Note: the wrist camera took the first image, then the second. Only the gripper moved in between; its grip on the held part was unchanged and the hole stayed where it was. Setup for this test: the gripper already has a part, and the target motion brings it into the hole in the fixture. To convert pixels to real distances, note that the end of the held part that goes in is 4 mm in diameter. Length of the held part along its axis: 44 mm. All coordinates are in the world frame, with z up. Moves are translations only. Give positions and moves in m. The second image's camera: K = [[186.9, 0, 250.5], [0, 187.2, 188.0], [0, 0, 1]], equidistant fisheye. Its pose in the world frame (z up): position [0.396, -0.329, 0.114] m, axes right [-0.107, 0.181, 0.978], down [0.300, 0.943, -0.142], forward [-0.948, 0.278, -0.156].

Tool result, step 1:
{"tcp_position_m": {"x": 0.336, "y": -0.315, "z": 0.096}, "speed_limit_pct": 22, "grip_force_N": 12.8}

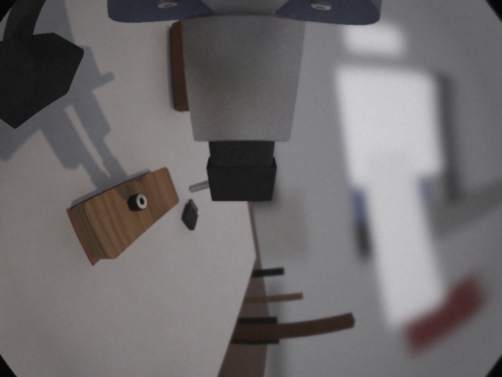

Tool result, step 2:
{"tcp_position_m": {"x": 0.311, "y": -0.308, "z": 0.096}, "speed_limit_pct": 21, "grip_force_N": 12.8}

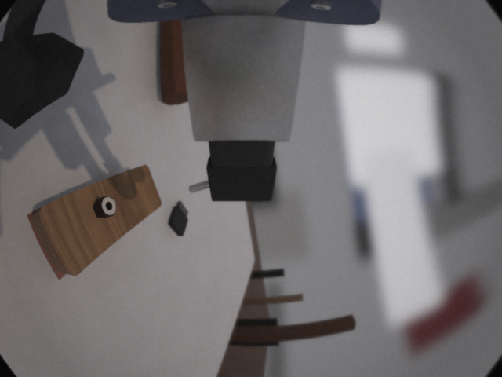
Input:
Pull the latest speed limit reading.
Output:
21%
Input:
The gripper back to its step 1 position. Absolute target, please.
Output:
{"x": 0.336, "y": -0.315, "z": 0.096}
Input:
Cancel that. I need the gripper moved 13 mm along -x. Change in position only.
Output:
{"x": -0.013, "y": 0.000, "z": 0.000}
